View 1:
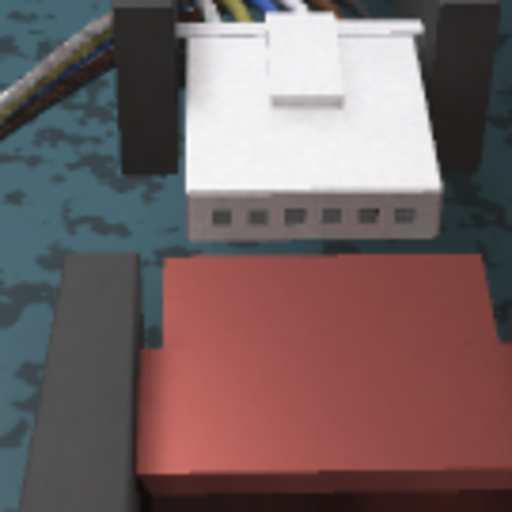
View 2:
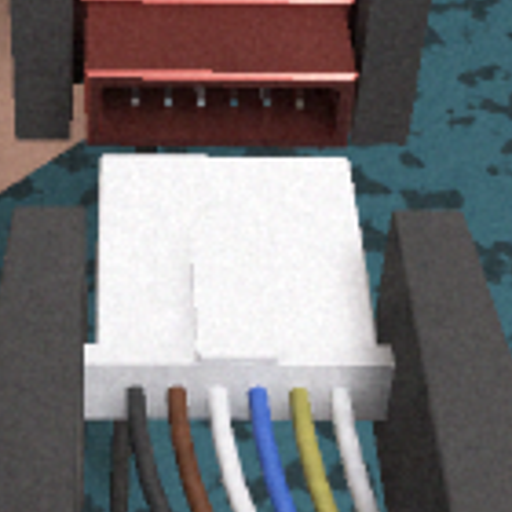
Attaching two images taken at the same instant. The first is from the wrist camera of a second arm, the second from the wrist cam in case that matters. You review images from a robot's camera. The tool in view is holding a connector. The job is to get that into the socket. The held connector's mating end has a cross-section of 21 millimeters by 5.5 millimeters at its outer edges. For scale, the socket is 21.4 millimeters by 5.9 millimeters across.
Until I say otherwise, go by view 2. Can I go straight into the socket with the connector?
Yes. It's lined up and straight, so slide it straight in.
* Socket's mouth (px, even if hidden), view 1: (320, 292)
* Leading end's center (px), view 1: (313, 216)
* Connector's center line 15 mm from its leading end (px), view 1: (303, 107)
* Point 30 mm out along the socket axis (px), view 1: (300, 69)
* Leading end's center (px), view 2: (222, 179)
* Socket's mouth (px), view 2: (218, 113)
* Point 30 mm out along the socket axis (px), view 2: (234, 359)
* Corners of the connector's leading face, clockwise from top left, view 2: (100, 152), (348, 155), (342, 204), (100, 201)
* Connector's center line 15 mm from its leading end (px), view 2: (231, 303)
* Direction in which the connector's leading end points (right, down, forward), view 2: [0.00, -0.65, 0.76]
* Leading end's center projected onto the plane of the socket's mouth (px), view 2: (218, 113)
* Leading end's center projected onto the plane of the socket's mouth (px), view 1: (320, 292)
